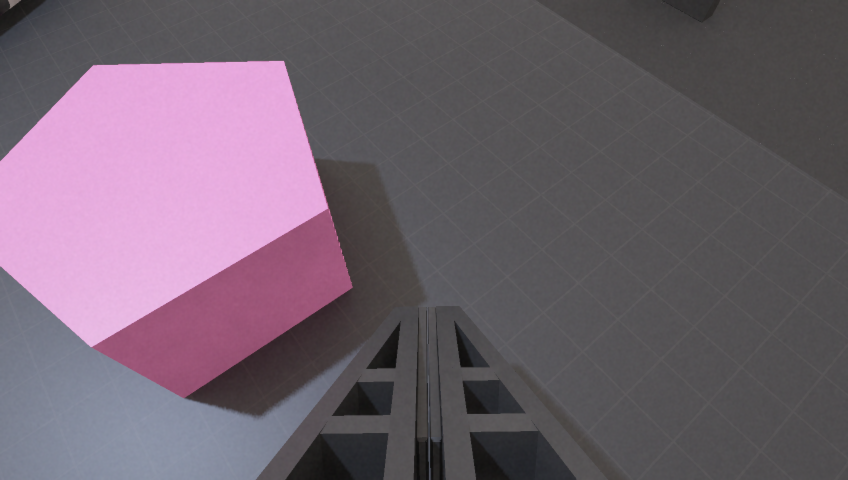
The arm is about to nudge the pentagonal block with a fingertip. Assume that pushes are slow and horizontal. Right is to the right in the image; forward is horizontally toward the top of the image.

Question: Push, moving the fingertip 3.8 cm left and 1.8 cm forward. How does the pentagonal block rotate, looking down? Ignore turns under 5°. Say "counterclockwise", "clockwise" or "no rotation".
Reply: no rotation

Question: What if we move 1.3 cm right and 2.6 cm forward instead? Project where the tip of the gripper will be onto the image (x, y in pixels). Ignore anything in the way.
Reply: [485, 216]

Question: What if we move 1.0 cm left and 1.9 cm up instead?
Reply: [365, 284]
